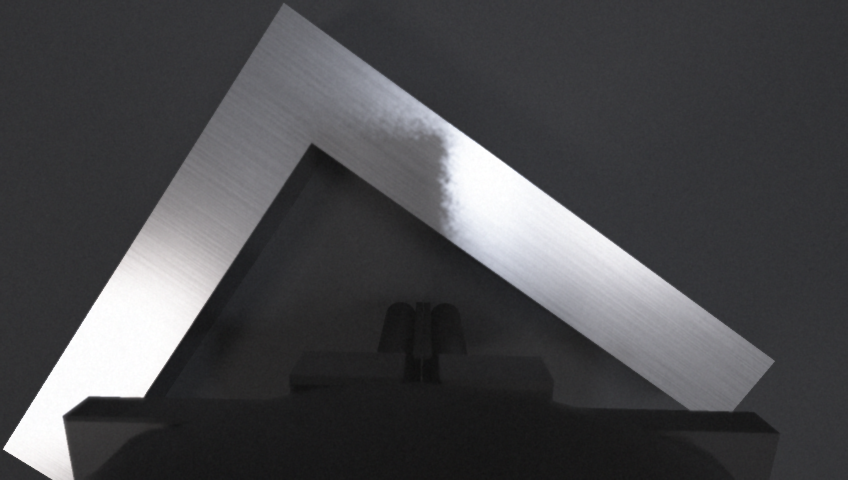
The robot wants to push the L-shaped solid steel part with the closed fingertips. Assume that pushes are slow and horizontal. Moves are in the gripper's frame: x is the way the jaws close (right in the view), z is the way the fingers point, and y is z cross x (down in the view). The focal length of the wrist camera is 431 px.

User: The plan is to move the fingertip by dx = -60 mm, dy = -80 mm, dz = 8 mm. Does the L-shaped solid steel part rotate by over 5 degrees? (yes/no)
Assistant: no

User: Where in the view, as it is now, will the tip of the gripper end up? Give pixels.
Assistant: (175, 4)

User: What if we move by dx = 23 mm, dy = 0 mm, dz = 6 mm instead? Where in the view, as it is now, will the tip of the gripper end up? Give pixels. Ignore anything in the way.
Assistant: (508, 331)
